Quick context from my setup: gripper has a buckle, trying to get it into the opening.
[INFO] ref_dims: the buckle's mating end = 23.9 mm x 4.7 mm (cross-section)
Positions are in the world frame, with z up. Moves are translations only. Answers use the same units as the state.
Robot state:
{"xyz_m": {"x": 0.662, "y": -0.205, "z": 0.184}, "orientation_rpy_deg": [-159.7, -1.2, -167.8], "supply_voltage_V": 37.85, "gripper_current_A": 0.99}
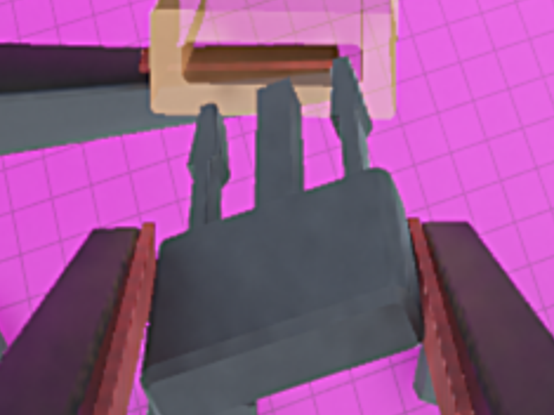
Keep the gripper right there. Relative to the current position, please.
{"x": 0.000, "y": 0.000, "z": 0.000}
